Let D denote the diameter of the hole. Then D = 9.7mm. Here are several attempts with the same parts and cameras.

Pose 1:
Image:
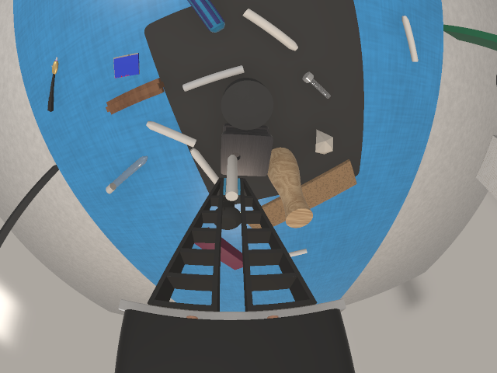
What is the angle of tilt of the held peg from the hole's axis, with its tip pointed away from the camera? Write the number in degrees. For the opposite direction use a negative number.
0
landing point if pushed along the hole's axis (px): [232, 156]
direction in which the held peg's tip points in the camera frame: [-0.06, -0.62, 0.78]

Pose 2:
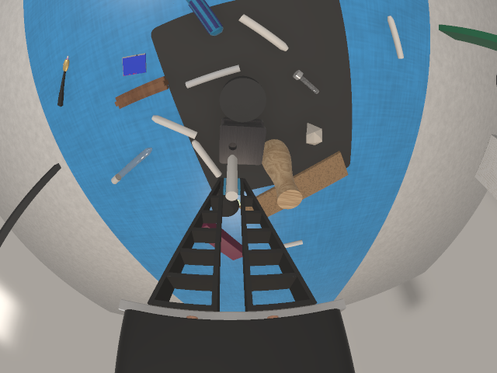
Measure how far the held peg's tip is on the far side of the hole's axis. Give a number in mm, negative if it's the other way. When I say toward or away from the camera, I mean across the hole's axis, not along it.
0.0
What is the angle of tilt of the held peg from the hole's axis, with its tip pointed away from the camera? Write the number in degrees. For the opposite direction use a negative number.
0
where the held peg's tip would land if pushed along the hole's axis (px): [232, 146]
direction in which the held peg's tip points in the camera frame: [-0.06, -0.61, 0.79]

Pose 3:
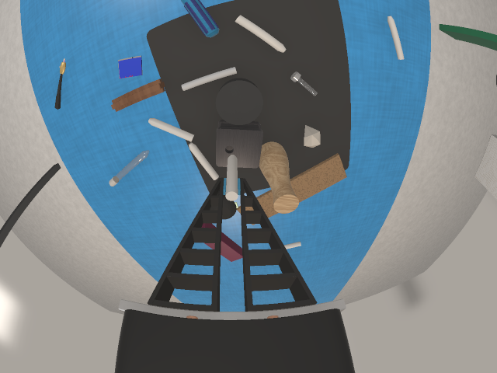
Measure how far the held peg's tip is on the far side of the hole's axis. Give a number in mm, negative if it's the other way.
-2.8
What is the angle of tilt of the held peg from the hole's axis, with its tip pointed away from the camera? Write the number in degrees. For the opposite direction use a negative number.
0
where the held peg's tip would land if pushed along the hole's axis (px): [232, 147]
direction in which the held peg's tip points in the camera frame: [-0.06, -0.62, 0.78]
